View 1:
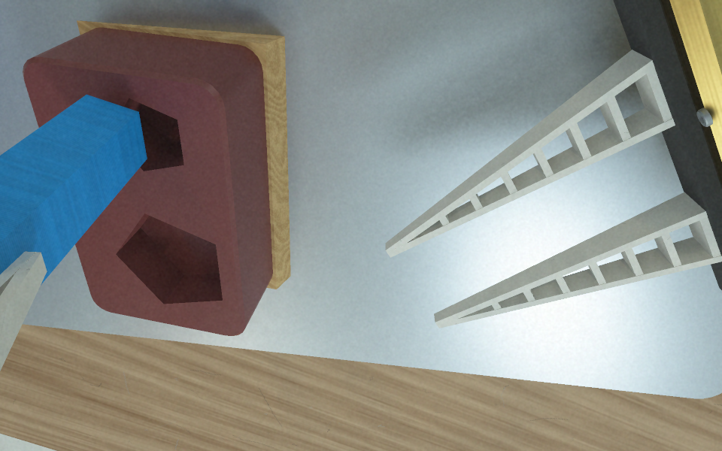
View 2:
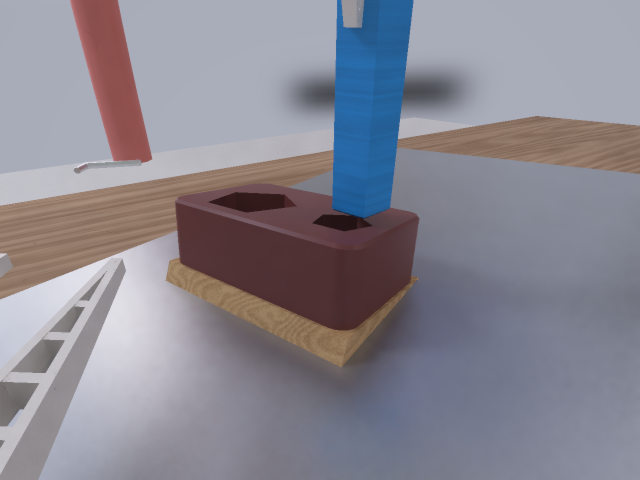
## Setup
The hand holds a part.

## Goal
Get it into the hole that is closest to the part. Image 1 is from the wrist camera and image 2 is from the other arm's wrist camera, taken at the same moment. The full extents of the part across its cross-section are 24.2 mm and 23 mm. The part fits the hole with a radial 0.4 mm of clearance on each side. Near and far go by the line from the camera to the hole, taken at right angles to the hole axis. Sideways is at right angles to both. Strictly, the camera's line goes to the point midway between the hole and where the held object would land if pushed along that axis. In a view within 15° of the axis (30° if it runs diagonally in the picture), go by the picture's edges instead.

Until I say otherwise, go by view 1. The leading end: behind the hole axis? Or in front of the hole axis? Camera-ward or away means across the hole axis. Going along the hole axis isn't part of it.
Behind
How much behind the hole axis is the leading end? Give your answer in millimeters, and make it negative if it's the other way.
5.1
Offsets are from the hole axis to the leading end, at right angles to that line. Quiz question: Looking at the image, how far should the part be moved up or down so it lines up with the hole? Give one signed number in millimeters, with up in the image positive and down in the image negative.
-7.9 mm
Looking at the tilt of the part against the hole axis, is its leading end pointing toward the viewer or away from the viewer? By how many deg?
11° away
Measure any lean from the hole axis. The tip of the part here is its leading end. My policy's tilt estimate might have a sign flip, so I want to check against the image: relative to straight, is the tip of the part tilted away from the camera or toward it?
The tip is tilted away from the camera.
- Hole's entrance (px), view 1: (148, 138)
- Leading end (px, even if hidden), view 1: (110, 133)
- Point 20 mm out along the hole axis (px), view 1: (112, 169)
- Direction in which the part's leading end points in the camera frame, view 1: [0.01, -0.51, 0.86]
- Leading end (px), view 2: (359, 206)
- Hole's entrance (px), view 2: (342, 221)
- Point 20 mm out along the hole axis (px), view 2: (345, 173)
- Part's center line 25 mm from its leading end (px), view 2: (363, 149)
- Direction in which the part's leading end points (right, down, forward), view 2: [0.00, 0.86, 0.51]
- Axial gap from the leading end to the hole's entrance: 5.3 mm
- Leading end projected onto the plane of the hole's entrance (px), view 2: (358, 218)
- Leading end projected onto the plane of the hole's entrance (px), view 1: (120, 125)
